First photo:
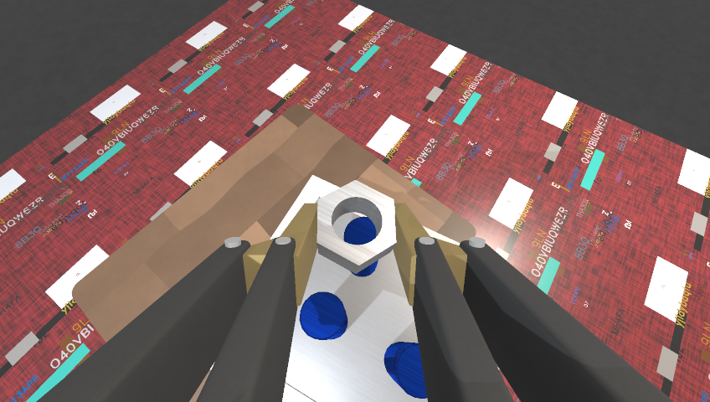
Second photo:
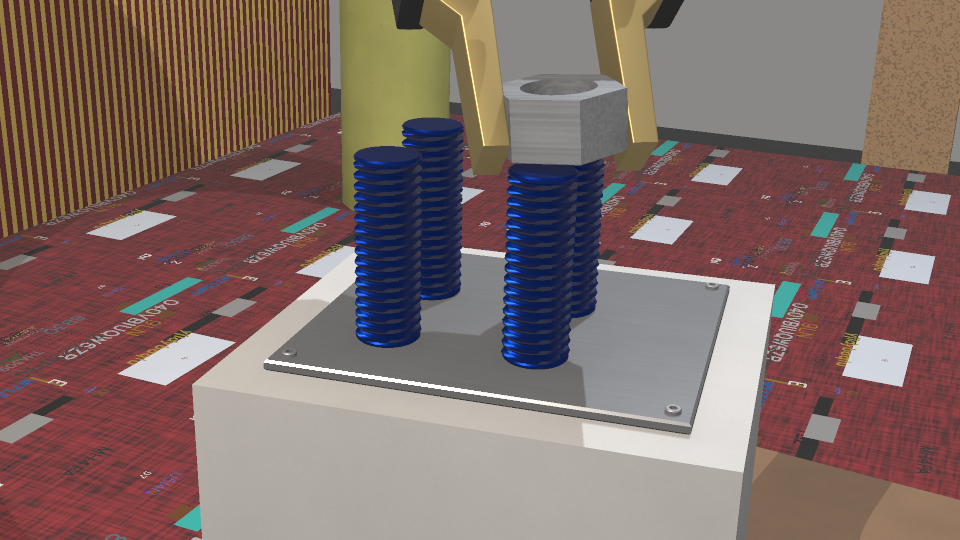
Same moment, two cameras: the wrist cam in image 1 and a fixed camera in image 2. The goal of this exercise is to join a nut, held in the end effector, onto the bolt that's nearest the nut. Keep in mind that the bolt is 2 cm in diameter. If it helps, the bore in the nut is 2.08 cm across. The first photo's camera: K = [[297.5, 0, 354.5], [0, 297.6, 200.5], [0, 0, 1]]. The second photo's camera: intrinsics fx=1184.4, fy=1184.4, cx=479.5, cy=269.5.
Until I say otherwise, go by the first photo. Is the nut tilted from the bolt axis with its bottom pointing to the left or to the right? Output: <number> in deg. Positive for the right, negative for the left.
-4

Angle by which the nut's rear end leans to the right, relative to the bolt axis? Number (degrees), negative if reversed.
4

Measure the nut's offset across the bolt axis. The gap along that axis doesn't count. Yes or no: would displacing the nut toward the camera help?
No

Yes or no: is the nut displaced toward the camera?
Yes
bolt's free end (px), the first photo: (364, 234)
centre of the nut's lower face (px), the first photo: (354, 233)
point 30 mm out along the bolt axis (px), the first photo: (366, 210)
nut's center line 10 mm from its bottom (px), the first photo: (355, 225)
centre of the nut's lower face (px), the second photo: (560, 148)
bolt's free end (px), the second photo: (543, 169)
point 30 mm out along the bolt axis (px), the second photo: (548, 58)
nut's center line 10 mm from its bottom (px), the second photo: (559, 112)
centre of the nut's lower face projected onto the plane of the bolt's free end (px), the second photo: (559, 167)
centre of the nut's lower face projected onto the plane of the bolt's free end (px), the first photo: (354, 236)

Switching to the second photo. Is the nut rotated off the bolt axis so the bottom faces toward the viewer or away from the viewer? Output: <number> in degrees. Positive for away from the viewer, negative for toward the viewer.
1

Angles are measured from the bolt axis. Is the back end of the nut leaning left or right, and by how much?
Left, 4°
